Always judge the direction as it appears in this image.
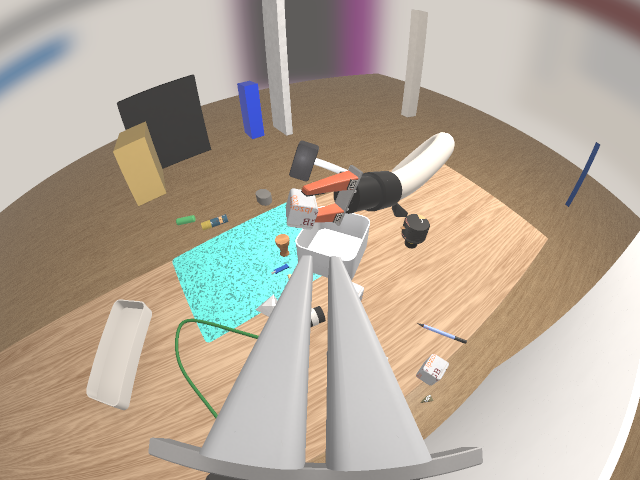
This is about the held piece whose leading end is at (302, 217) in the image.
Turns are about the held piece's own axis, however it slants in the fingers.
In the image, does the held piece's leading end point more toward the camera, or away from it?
toward
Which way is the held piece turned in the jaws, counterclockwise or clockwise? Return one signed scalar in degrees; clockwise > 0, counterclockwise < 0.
-1
